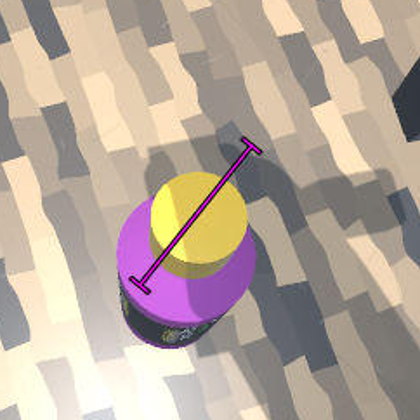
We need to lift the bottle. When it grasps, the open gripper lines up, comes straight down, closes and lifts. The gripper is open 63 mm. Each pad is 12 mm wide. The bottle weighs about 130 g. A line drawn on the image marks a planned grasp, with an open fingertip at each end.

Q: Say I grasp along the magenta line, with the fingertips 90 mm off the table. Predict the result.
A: It's held firmly, and lifts cleanly.
